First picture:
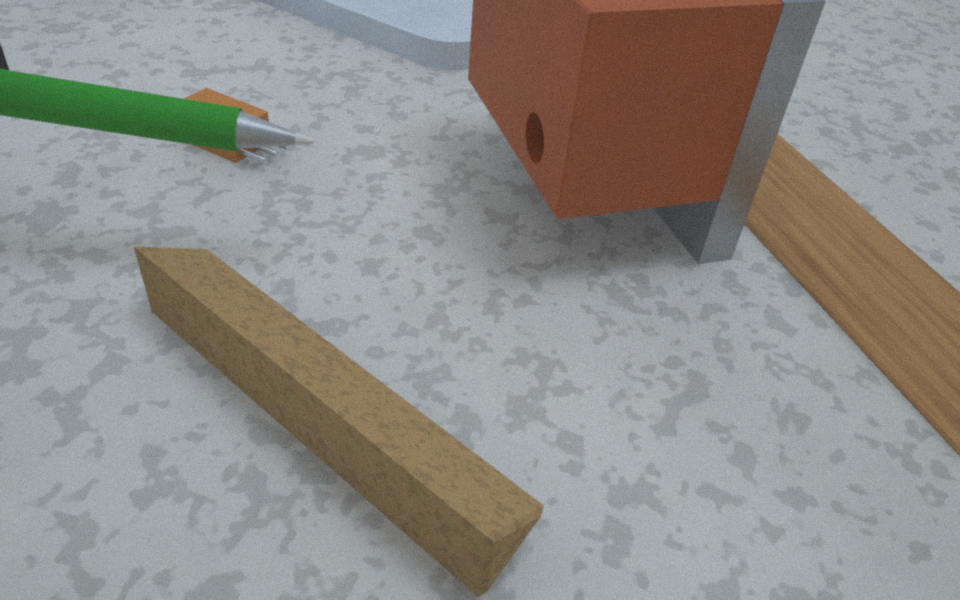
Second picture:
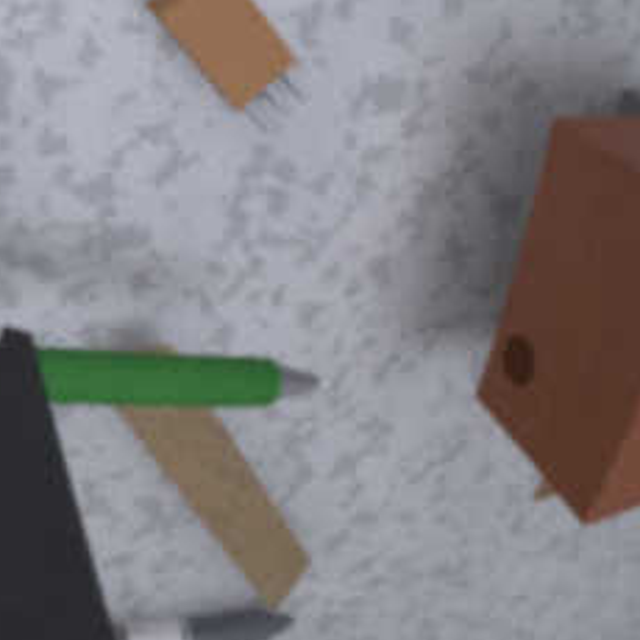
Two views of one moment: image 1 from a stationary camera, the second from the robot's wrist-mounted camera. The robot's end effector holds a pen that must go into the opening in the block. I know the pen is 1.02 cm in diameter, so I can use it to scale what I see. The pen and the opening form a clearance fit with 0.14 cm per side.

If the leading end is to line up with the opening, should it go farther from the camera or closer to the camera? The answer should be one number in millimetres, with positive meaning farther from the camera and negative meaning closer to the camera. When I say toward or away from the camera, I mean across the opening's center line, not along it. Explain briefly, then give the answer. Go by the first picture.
The first picture: leading end at (314, 141), opening at (534, 138)
The second picture: leading end at (330, 382), opening at (518, 361)
Let g be the gap along the axis, d the offset away from the first picture's camera, and s the offset downward in the first picture
s ≈ -3.9 mm
In the first picture it looks 52.7 mm out along the axis: 0.94 g + 0.35 d = 52.7
In the second picture it looks -2.2 mm across the axis (down is positive): -0.98 d - 0.18 s = -2.2
Solving: g = 55.0 mm, d = 3.0 mm
Answer: -3.0
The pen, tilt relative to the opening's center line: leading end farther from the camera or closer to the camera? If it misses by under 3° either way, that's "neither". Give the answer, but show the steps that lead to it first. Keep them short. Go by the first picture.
If it were straight, the pen would be seen about 85° from end-on
It's seen about 94° from end-on
Its tail end leans 94 - 85 = 9° farther from the camera, so its leading end points closer to the camera
Answer: Closer
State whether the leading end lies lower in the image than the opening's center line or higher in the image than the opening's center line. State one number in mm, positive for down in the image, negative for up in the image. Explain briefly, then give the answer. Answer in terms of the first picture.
Leading end at (314, 141), opening at (534, 138)
Gap along the axis ≈ 55.3 mm
Pushed straight in, it lands at (529, 123)
Its miss has a component of 15.4 px up in the image
Scale that way ≈ 3.96 px/mm
Offset = 15.4 / 3.96 = 3.9 mm
Answer: -3.9
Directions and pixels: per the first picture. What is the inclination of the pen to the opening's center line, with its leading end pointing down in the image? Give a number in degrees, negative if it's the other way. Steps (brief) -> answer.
Leading end at (314, 141)
50 mm back along its center line: (93, 106)
If it were straight, that would be at (87, 161)
The difference has a component of 55.4 px up in the image
At about 4.58 px/mm, that's 55.4 / 4.58 = 12.1 mm
Its tail end leans asin(12.1 / 50) = 14° that way, so its leading end points down in the image
Answer: 14
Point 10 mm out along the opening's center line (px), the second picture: (487, 367)
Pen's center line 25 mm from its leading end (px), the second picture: (236, 381)
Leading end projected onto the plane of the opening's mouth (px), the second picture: (527, 350)
